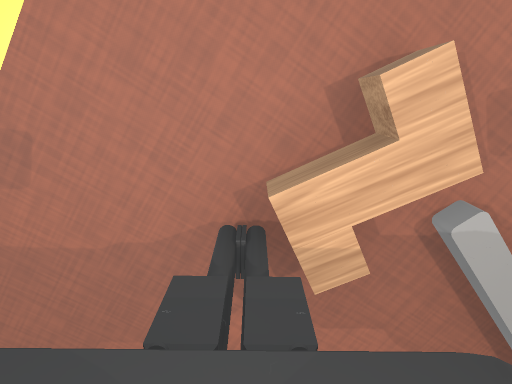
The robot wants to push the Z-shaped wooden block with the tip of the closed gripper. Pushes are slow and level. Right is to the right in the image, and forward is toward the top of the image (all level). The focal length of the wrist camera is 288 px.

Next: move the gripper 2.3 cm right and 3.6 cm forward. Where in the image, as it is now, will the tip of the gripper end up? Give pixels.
(287, 178)

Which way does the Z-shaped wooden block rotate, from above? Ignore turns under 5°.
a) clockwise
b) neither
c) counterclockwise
a
